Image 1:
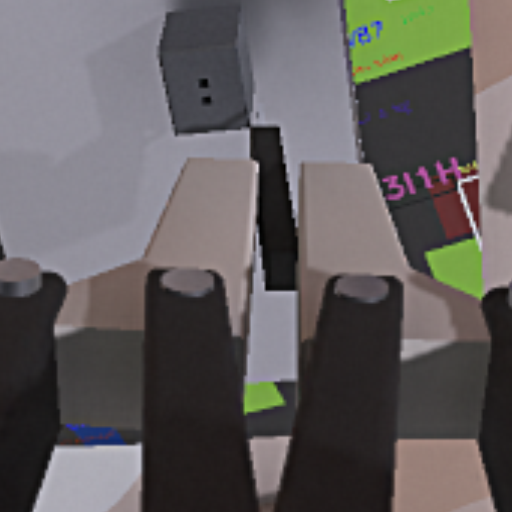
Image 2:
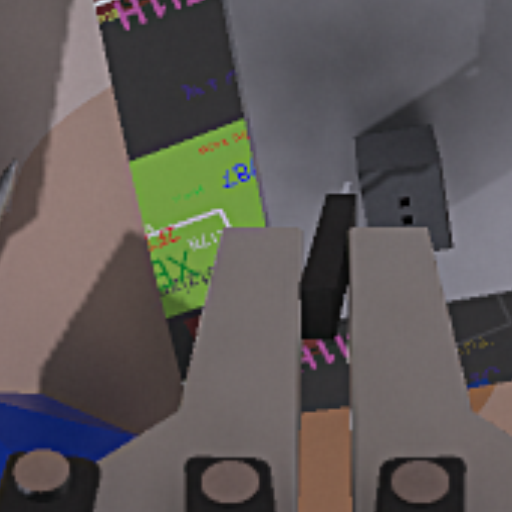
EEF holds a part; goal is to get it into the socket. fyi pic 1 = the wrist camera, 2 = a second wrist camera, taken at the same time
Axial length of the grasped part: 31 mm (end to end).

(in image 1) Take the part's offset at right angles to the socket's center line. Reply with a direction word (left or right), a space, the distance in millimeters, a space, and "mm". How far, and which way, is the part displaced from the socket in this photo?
right 7.4 mm

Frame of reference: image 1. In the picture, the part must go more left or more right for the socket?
More left

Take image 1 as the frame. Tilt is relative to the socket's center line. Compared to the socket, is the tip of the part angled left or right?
Left.

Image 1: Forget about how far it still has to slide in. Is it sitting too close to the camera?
No

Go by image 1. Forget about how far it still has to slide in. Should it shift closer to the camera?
Yes
